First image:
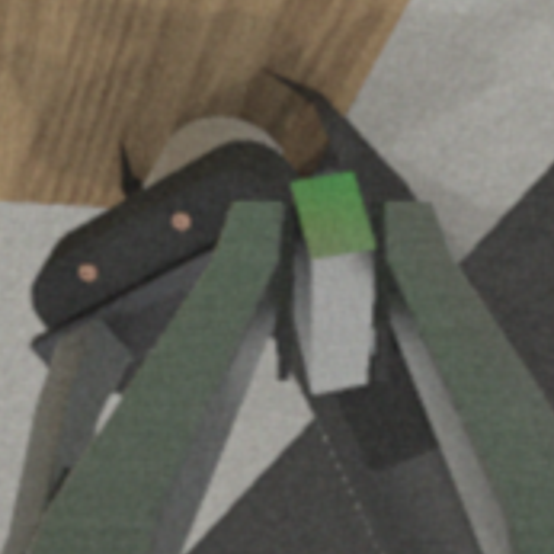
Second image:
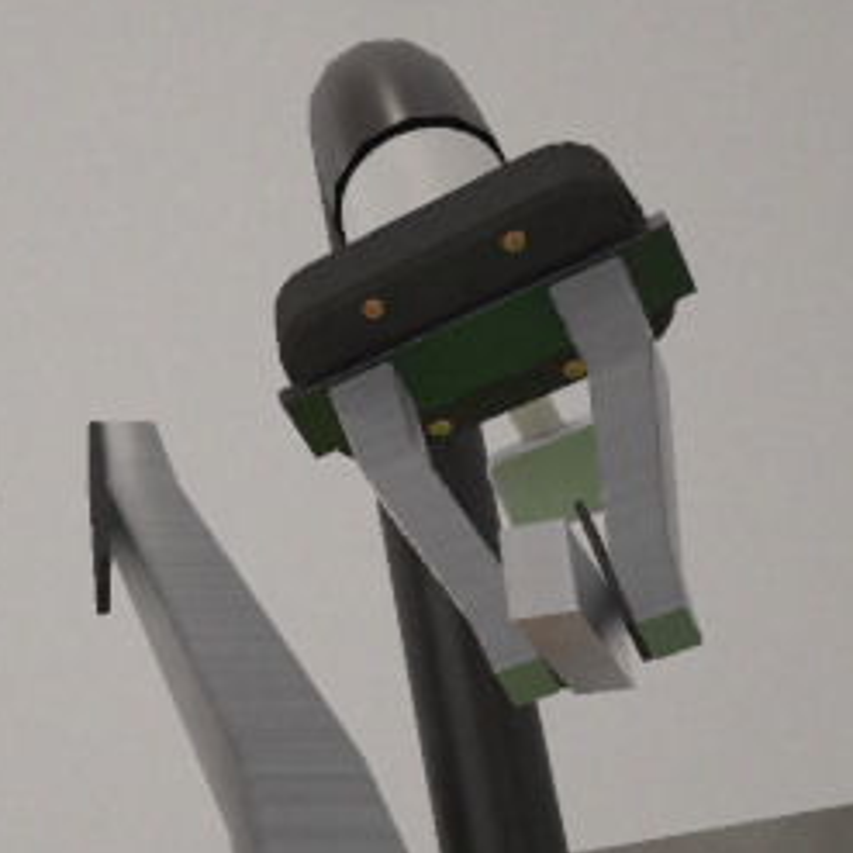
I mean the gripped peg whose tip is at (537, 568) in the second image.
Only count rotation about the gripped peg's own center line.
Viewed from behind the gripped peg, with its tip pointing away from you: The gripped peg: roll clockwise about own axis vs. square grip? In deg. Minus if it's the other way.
-13

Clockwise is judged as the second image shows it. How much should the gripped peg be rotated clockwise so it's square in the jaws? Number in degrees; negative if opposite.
-13

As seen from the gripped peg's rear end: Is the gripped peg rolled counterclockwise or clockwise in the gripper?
counterclockwise
